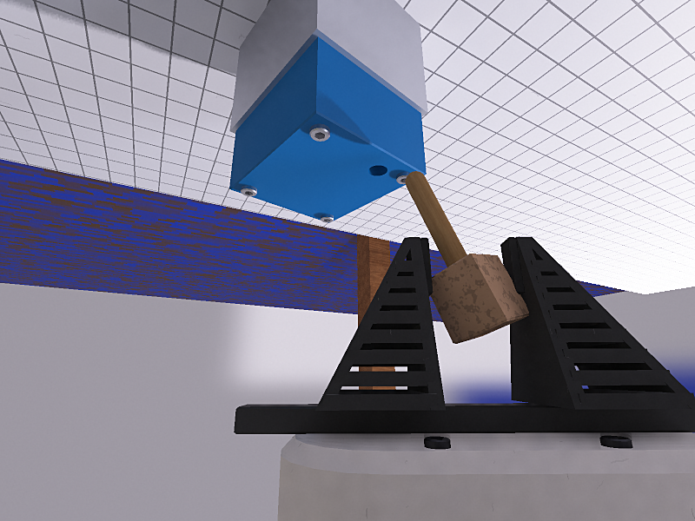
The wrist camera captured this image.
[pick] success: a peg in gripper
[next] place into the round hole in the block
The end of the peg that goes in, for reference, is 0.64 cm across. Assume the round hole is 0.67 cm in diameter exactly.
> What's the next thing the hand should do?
Tilt the peg's back end 20° left, pivoting on its tip. Move the peg 1.10 cm left and 0.78 cm farther from the camera. Then slide it straight in.

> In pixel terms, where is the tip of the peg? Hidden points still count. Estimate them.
[411, 173]

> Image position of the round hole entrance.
[377, 170]

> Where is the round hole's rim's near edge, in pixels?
[377, 165]

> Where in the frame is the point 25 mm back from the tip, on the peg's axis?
[446, 240]

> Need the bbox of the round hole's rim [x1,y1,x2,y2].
[368, 165, 387, 175]

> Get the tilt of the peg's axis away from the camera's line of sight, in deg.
60

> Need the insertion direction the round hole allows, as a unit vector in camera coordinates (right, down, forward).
[0.00, -0.95, 0.31]

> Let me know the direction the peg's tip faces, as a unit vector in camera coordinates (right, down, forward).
[-0.34, -0.87, 0.37]

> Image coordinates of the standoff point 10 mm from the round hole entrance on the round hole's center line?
[378, 196]

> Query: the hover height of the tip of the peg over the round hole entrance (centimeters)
0.71

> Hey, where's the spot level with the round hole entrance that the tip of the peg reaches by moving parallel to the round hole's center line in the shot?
[410, 154]

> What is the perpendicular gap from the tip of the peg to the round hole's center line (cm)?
1.35
